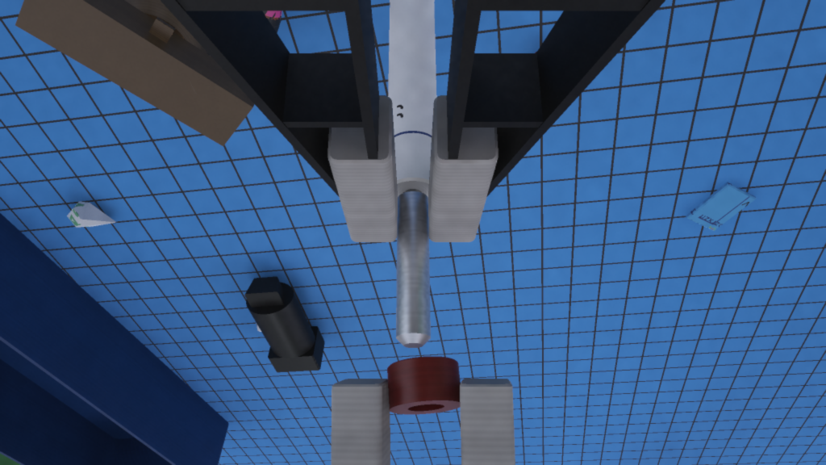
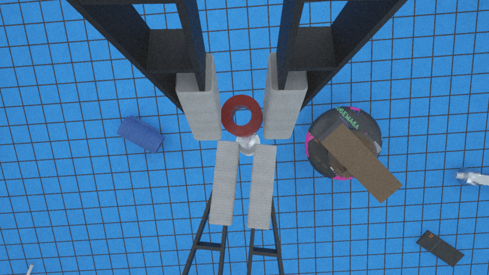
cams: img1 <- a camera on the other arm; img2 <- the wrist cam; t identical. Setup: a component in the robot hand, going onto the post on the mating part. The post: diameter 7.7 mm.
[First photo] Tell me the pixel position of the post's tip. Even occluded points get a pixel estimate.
[413, 345]
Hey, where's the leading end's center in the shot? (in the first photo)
[422, 365]
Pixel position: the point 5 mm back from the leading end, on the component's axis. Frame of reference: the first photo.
[424, 387]
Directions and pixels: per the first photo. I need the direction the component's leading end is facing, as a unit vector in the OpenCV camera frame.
[-0.07, -0.89, 0.44]
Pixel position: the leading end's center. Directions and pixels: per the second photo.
[243, 117]
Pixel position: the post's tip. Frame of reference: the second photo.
[246, 138]
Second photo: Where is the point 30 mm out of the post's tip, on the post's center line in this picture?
[245, 133]
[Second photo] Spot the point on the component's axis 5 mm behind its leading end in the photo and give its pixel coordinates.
[242, 116]
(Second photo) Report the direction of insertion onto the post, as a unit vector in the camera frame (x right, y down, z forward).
[0.02, 0.06, 1.00]
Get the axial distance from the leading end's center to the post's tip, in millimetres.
2.4 mm
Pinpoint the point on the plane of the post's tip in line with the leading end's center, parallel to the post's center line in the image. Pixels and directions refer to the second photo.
[243, 118]
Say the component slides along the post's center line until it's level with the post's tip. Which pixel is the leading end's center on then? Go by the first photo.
[422, 355]
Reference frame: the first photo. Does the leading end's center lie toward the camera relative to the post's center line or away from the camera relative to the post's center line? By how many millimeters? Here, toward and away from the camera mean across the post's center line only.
away, 8.4 mm
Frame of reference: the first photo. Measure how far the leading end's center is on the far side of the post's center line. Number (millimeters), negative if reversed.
8.4
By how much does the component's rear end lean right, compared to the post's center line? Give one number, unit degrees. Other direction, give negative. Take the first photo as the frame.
3.9
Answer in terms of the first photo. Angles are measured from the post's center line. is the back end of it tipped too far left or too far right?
right
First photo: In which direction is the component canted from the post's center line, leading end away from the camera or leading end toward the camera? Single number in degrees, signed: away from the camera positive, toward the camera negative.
0.4
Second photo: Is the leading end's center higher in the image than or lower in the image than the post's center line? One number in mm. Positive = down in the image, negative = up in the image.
-8.5
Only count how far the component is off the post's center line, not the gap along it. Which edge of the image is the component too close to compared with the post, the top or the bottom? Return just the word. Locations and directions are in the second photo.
top
